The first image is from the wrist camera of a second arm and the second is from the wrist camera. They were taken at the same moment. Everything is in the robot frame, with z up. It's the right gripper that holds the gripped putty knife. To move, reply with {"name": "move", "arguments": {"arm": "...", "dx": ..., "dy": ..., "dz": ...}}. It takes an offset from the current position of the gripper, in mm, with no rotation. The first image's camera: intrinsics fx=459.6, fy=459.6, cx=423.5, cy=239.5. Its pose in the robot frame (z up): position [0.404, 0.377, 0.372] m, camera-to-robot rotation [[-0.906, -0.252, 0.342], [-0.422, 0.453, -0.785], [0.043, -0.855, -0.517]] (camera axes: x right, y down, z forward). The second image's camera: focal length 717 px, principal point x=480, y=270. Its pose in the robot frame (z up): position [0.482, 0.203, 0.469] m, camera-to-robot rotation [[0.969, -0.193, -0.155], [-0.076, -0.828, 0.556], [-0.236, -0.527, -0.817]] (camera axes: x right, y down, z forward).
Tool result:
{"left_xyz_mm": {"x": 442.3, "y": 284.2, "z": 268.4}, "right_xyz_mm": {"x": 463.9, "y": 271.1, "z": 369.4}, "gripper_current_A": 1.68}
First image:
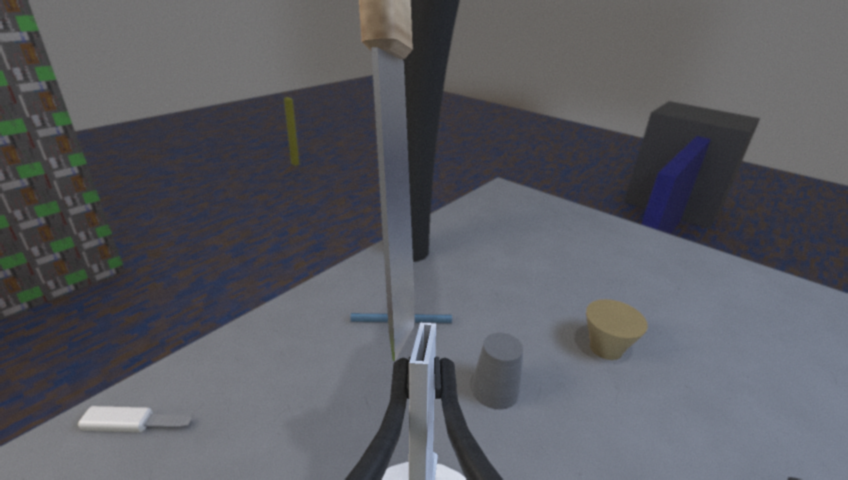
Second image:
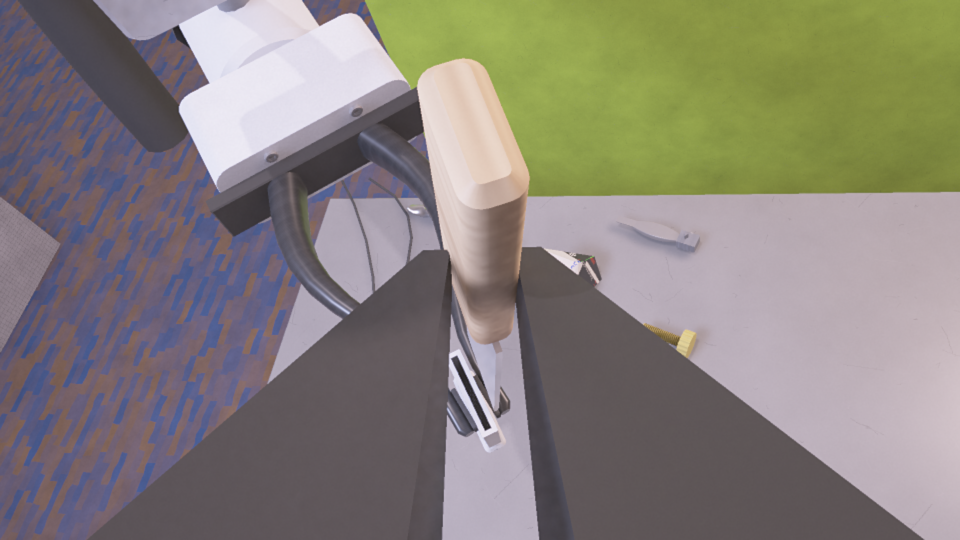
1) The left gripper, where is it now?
{"x": 442.3, "y": 284.2, "z": 268.4}

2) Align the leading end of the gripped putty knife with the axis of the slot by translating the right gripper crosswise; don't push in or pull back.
{"name": "move", "arguments": {"arm": "right", "dx": -4.2, "dy": -4.1, "dz": -0.5}}
